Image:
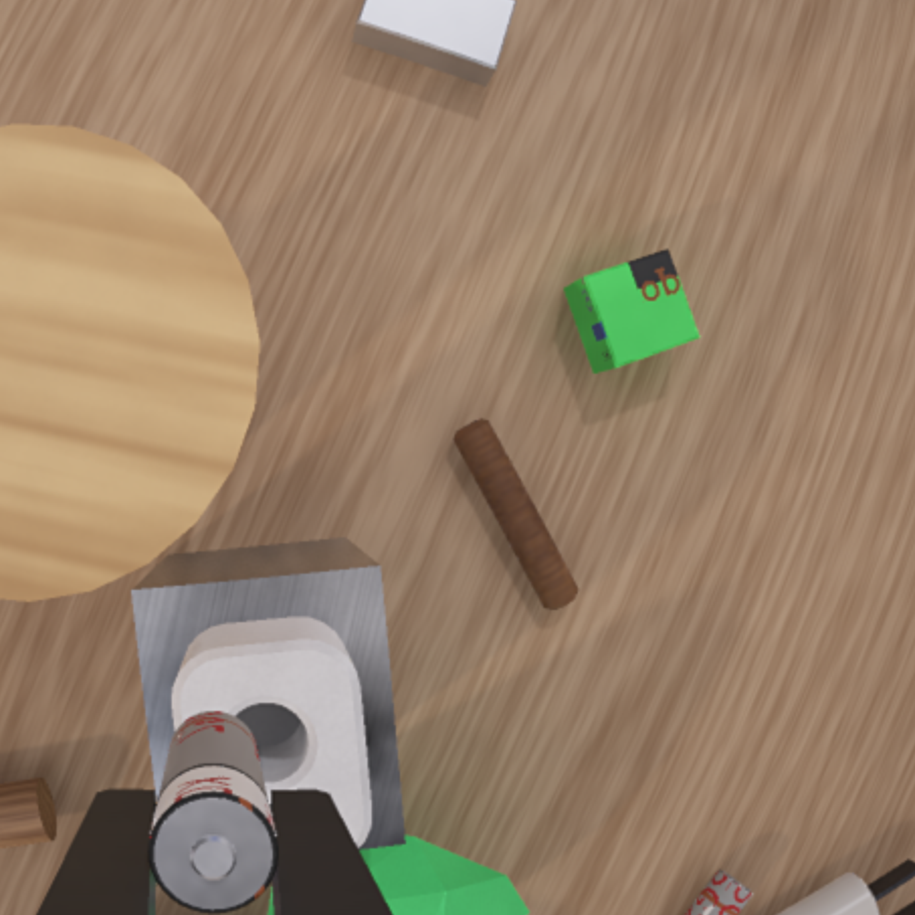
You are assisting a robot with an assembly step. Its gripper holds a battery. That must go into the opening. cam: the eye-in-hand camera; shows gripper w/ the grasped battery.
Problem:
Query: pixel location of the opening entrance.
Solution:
(266, 745)
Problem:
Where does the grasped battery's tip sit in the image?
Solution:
(213, 753)
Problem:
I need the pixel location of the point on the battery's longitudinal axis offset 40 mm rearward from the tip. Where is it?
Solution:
(213, 841)
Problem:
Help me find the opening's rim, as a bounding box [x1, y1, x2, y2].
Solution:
[223, 704, 309, 785]
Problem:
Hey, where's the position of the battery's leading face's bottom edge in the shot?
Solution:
(213, 793)
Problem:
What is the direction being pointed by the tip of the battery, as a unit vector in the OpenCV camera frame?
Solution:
[-0.09, 0.10, 0.99]
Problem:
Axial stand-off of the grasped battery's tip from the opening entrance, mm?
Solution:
Hard to tell from nearly end-on: probably 0 to 16 mm. A look from the side would settle it.
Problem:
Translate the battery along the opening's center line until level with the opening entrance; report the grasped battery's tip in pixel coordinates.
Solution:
(217, 728)
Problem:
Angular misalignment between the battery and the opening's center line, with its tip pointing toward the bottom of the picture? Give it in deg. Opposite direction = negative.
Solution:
+4
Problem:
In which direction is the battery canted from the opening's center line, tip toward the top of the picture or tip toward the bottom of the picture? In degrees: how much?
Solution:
Down, 4°
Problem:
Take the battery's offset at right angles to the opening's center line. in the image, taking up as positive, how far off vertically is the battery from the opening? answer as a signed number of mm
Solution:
+2.3 mm
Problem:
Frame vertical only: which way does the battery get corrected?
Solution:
Toward the bottom
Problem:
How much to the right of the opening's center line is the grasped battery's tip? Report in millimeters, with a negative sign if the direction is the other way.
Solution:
-6.5
